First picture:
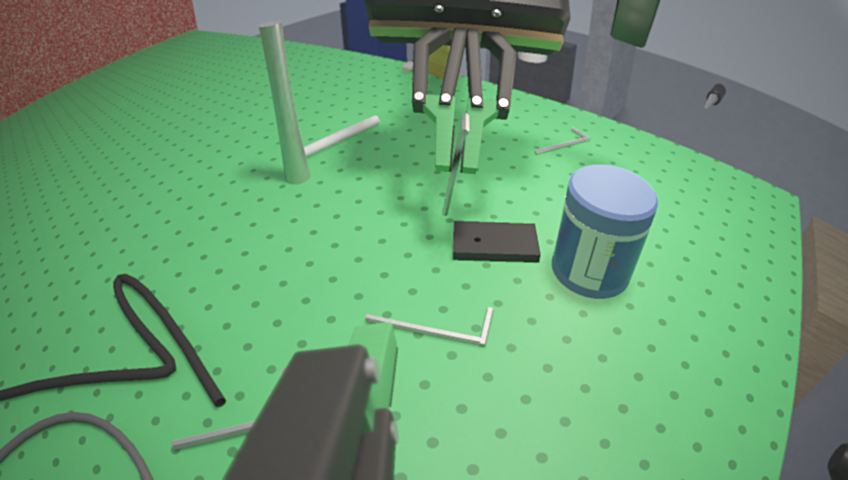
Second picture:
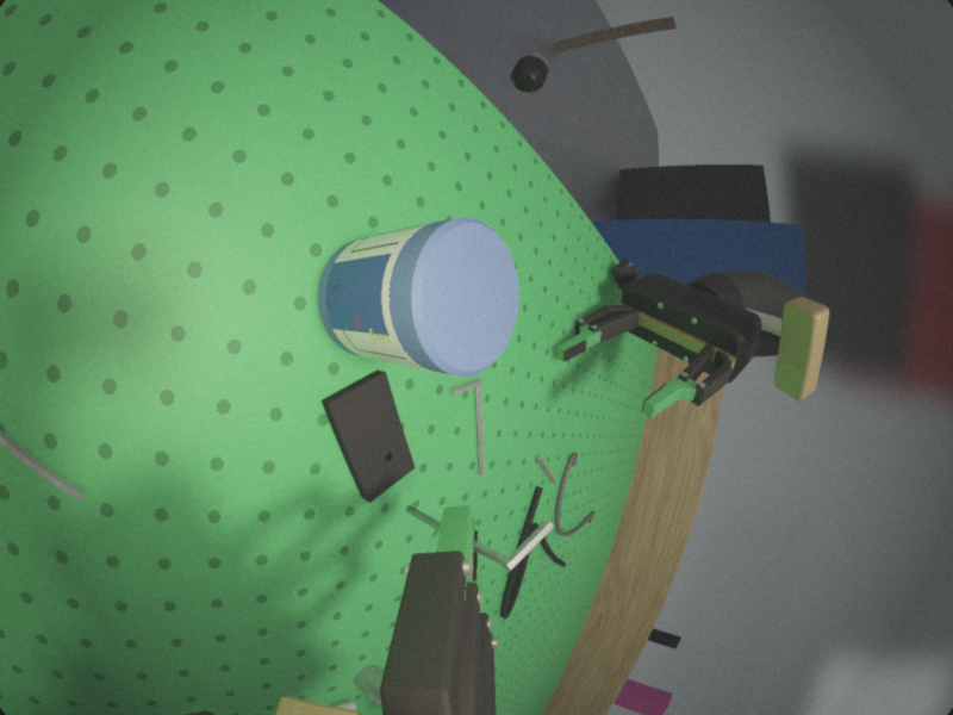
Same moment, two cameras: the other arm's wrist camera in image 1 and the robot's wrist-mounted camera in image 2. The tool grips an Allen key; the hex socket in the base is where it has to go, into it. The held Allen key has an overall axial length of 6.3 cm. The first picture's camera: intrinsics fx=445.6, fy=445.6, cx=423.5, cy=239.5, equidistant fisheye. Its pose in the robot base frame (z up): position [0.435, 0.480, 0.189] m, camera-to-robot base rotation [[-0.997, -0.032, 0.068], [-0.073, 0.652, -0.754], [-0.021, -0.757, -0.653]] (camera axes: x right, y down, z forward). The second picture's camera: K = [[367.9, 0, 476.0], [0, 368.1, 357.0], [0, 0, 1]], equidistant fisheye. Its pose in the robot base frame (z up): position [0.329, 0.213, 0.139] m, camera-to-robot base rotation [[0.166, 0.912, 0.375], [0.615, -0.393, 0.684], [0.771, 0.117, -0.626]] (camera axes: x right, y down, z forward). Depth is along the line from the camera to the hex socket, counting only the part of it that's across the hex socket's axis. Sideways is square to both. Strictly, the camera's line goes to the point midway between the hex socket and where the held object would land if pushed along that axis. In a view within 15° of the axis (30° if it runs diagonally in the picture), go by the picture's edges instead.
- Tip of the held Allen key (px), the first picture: [444, 214]
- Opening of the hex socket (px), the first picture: [477, 239]
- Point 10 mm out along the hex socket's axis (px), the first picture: [478, 226]
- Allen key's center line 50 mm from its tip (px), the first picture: [461, 136]
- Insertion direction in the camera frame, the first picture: [0.02, 0.76, 0.65]
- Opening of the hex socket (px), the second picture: [389, 457]
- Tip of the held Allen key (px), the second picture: [409, 508]
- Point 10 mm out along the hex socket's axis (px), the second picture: [403, 464]
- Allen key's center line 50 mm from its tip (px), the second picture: [487, 552]
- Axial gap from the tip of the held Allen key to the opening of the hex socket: 12.8 mm
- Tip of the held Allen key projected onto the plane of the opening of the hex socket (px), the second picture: [391, 498]
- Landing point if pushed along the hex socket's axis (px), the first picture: [444, 231]

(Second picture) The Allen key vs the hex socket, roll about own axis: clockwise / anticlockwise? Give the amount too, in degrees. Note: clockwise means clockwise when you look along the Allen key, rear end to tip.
Unclear from this view: probably between 33 deg clockwise and 5 deg anticlockwise. A closer look or another angle would help.

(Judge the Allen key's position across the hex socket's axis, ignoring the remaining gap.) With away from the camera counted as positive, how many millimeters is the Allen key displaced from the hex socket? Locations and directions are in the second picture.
13.5 mm

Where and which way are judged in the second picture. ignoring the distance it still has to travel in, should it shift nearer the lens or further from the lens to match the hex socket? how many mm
nearer the lens, 13.5 mm

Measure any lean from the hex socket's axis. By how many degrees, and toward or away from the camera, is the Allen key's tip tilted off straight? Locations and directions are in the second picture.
11 degrees, away from the camera.

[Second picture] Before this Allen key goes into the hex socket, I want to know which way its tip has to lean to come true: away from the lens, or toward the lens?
Toward the lens
